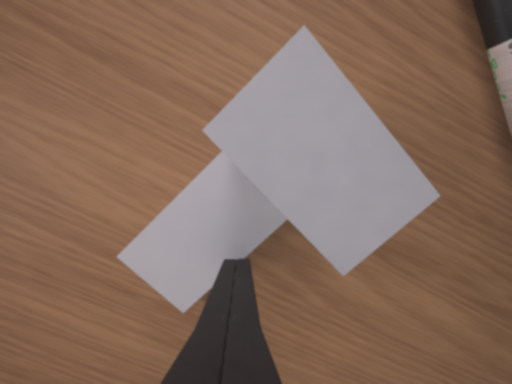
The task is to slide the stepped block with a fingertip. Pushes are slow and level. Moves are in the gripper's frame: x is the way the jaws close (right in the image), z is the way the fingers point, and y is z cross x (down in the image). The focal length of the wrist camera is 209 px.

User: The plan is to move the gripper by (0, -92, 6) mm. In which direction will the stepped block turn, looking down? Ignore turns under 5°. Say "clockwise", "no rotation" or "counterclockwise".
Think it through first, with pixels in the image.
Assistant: The push goes from (237, 267) to (229, 88).
In the image, it goes mostly up.
The center of mass is at (260, 187).
The push's line passes left of the center of mass.
Pushing up, left of the center of mass, turns it clockwise.
Answer: clockwise

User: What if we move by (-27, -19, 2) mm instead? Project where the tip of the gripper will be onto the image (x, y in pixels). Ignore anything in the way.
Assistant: (184, 235)
